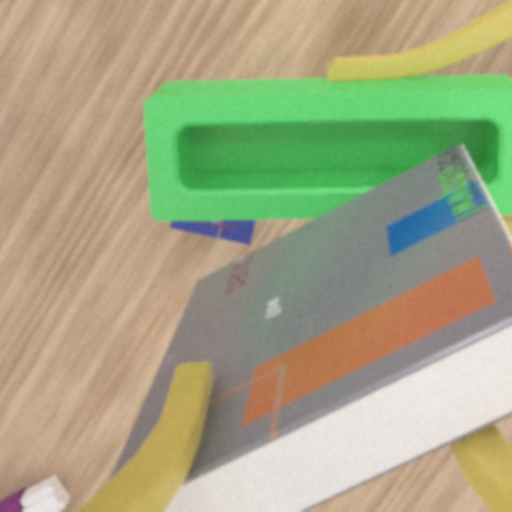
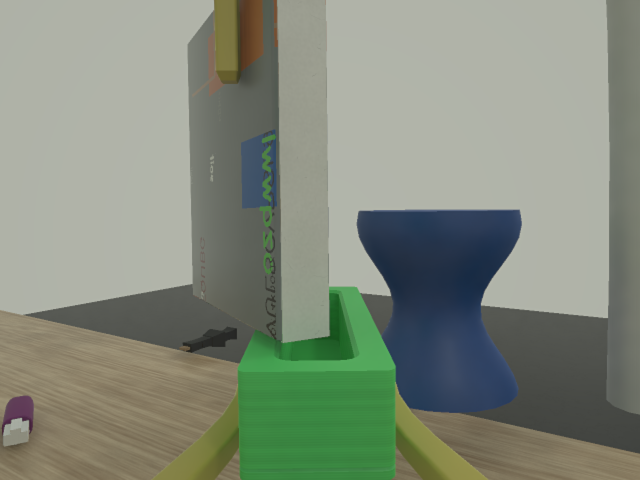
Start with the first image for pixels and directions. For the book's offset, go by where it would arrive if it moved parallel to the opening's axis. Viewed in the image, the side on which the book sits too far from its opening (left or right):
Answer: Left

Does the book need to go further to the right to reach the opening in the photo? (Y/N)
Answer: Y

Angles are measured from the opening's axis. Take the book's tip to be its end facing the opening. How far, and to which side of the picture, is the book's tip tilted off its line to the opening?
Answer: 2° to the right

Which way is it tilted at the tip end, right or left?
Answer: right

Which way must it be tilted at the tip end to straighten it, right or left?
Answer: left

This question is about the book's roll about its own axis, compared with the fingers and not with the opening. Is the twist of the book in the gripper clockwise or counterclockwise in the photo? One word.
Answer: counterclockwise

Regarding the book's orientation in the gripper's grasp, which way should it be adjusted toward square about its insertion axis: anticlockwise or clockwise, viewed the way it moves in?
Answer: Clockwise

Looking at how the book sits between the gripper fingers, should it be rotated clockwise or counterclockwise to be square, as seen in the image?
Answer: Clockwise

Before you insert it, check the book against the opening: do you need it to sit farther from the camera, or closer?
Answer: Closer

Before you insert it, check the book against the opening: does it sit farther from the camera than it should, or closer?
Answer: Farther

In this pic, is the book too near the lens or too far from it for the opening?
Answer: Too far

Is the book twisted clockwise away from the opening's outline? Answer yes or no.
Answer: No

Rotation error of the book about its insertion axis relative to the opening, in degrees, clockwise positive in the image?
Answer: -28
